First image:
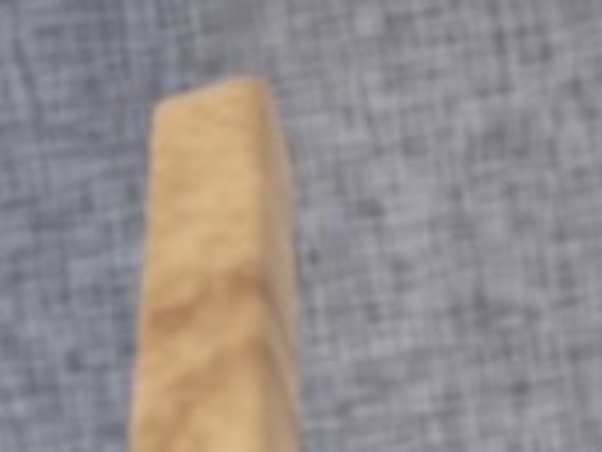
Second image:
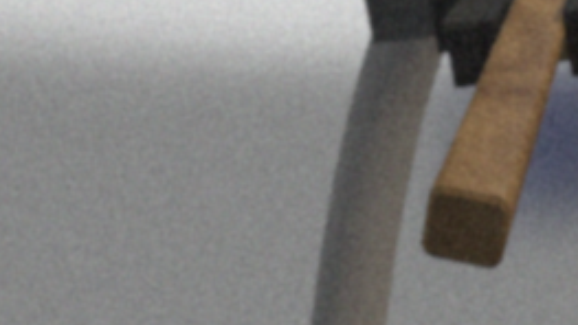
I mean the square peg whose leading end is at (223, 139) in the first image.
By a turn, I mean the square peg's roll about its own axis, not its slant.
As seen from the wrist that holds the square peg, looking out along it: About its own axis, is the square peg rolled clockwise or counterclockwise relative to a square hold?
Counterclockwise
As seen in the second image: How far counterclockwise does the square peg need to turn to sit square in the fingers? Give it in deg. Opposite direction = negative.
18.9
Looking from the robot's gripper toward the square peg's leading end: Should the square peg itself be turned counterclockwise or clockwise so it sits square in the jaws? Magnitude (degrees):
18.9° clockwise
